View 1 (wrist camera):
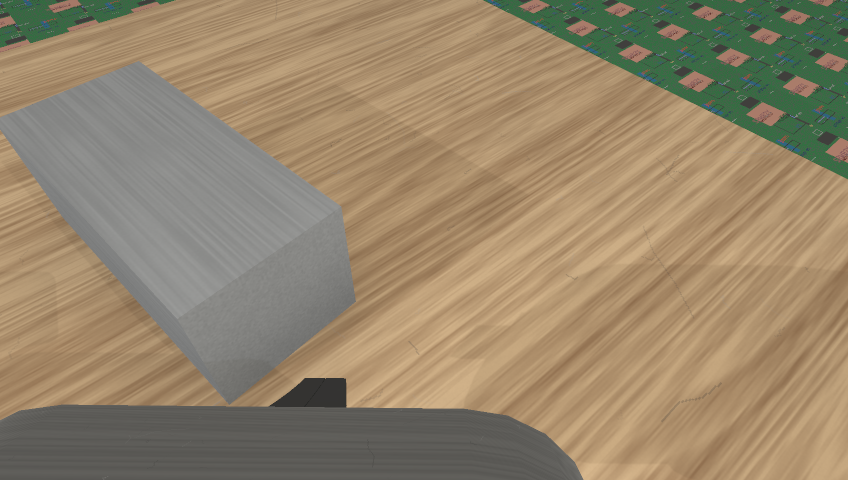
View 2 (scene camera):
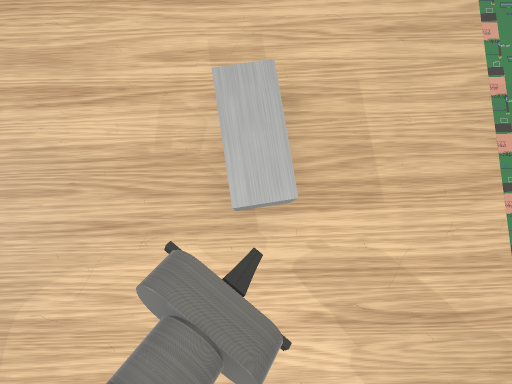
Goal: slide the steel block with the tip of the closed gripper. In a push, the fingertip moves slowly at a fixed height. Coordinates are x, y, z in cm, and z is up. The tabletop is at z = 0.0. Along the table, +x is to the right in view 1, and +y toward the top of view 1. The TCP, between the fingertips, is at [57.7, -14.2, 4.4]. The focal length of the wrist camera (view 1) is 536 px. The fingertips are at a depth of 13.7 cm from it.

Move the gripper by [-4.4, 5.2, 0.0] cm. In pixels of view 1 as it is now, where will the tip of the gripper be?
[208, 238]

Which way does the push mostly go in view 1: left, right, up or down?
up

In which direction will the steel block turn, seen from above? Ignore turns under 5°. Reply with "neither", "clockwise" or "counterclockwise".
neither

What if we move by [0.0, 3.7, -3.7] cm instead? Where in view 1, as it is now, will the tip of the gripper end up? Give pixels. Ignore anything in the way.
[352, 341]
